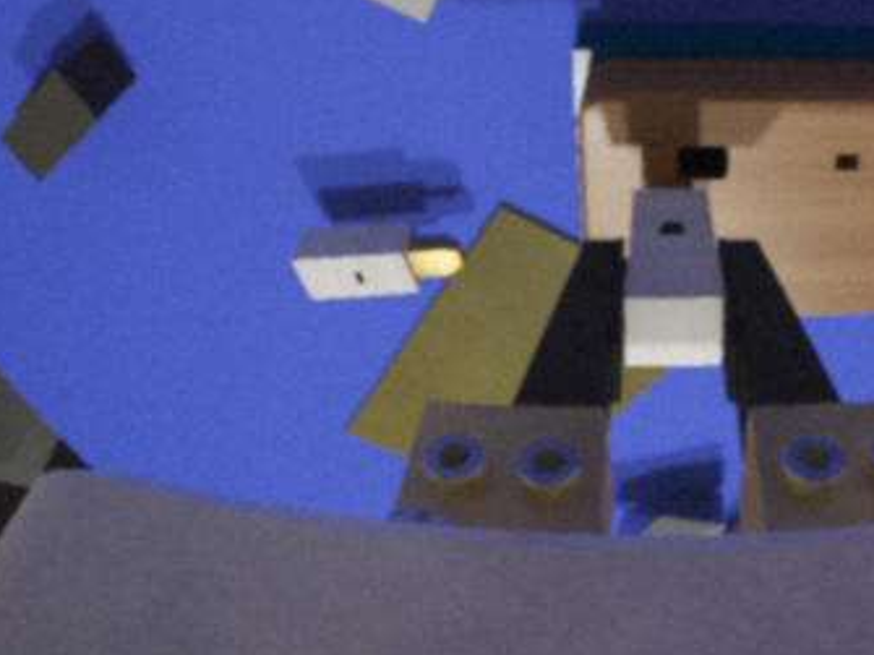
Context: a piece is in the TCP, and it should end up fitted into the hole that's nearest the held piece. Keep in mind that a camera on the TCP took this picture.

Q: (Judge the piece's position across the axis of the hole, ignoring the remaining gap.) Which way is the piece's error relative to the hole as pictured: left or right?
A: Left

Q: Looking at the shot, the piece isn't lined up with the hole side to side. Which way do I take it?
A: Right

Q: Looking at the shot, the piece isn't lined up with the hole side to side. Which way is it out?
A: Left

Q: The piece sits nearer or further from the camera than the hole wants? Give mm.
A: Further, 3.3 mm.

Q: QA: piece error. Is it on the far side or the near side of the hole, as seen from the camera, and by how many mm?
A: Far side, 3.3 mm

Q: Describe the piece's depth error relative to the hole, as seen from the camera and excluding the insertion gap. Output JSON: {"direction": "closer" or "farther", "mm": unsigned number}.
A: {"direction": "farther", "mm": 3.3}
